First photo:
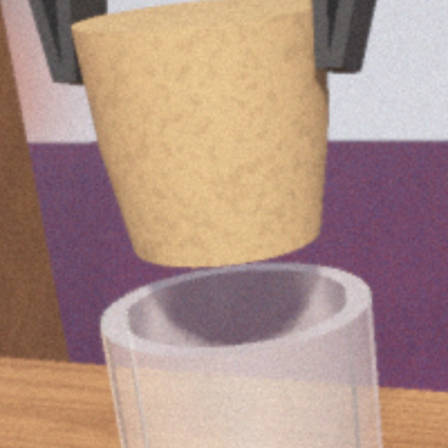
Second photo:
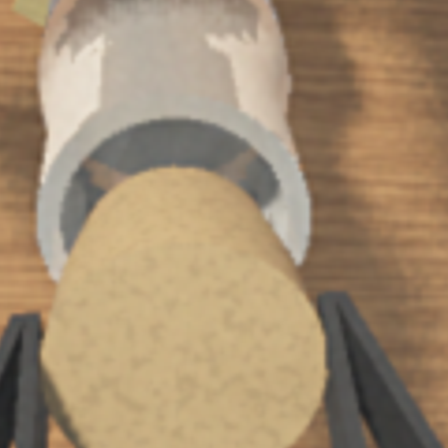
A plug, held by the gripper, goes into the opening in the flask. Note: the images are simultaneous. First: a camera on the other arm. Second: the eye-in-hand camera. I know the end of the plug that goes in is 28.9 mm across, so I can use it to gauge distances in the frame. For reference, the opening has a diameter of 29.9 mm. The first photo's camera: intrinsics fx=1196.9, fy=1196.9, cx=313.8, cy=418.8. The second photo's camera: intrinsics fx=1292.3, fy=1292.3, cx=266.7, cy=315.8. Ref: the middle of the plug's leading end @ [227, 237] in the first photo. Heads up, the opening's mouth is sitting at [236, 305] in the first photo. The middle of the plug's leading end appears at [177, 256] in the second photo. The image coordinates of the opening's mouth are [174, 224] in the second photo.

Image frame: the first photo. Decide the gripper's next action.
It's lined up and straight, so slide it straight in.
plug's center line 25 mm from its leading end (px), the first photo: [202, 37]
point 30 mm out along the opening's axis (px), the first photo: [206, 73]
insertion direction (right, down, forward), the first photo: [0.09, 0.90, 0.42]
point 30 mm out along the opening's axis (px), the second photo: [182, 338]
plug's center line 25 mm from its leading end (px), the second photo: [184, 358]
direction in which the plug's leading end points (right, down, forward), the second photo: [-0.09, -0.48, 0.87]
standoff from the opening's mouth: 0.9 cm
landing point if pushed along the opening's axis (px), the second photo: [175, 225]
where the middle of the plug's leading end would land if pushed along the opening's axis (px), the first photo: [236, 304]
